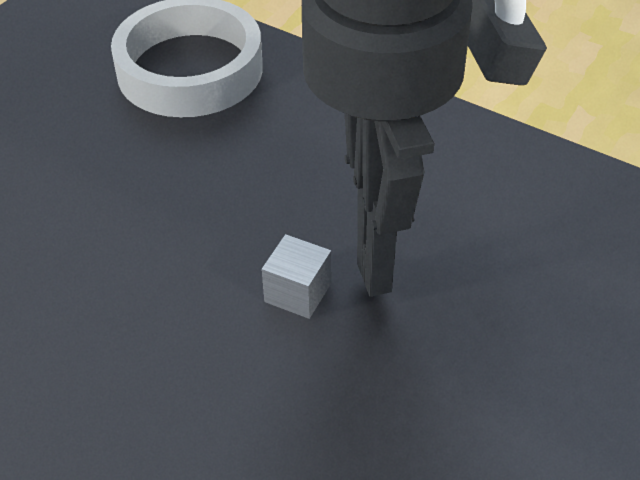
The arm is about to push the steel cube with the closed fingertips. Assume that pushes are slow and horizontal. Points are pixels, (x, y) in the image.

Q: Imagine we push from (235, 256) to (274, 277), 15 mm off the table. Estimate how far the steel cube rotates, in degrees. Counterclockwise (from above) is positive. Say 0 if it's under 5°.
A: 37
